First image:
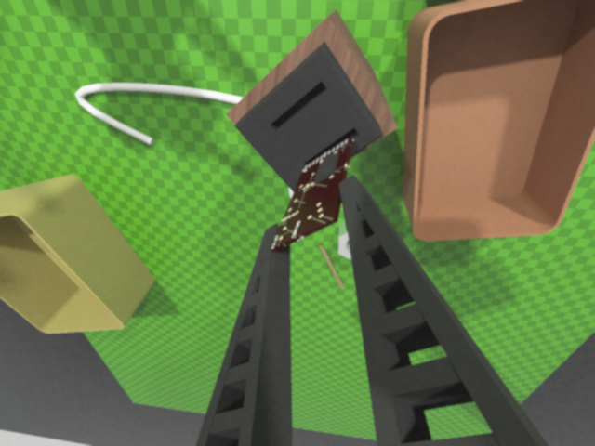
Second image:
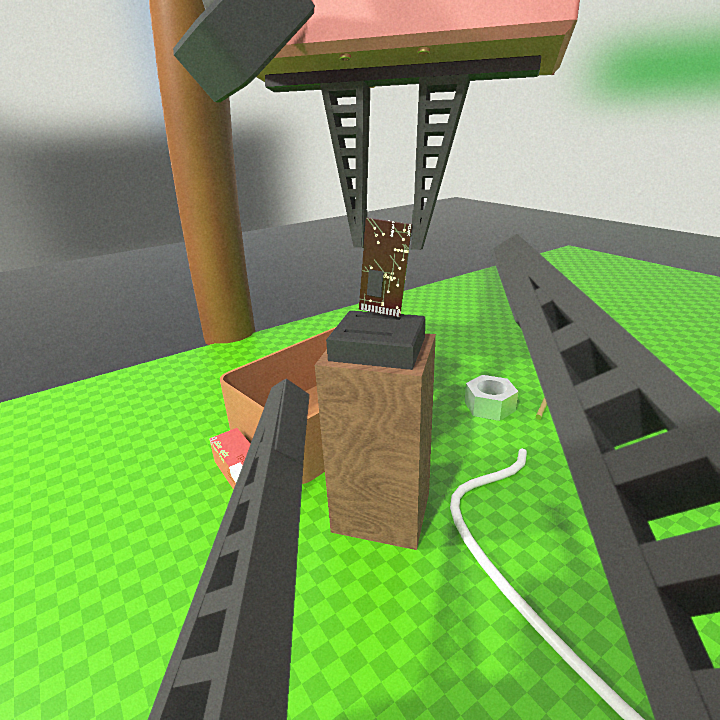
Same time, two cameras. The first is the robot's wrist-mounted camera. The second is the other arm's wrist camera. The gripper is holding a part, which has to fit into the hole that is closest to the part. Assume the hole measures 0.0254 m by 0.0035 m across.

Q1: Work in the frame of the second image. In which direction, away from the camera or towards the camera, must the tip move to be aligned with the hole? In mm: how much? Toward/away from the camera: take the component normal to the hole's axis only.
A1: 0.2 mm away
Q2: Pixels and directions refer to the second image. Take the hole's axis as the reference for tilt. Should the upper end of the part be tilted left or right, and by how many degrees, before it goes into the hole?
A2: Left, 6 degrees
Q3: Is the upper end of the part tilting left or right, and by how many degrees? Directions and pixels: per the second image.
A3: Right, 6 degrees
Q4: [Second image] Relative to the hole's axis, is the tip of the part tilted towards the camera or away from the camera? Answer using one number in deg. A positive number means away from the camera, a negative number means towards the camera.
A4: +2
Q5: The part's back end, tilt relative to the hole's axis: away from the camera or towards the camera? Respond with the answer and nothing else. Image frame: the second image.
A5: towards
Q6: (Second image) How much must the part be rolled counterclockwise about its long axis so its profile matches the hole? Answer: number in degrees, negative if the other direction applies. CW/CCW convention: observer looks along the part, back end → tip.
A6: 0
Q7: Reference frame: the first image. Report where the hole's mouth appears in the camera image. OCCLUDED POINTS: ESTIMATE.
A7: (329, 150)
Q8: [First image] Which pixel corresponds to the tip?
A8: (327, 153)
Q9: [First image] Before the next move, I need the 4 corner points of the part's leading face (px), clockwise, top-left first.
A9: (304, 166), (351, 136), (353, 139), (306, 169)
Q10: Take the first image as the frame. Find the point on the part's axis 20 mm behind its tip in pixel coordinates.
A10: (319, 180)
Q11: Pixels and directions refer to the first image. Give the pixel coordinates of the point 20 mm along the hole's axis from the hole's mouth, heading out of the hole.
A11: (327, 172)
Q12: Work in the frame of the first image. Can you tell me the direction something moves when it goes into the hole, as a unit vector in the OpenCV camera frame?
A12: [0.13, -0.60, 0.79]
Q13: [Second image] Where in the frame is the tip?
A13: (379, 313)
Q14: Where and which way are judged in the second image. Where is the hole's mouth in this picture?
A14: (377, 317)
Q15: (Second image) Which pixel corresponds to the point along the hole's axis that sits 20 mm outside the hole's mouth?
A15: (377, 282)
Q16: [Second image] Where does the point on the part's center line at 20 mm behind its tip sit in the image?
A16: (383, 278)
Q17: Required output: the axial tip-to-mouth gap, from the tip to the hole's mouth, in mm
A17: 2.5
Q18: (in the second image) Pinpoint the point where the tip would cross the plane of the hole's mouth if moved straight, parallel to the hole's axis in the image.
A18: (379, 317)
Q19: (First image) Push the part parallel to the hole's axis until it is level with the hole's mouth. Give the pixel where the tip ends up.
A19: (328, 151)
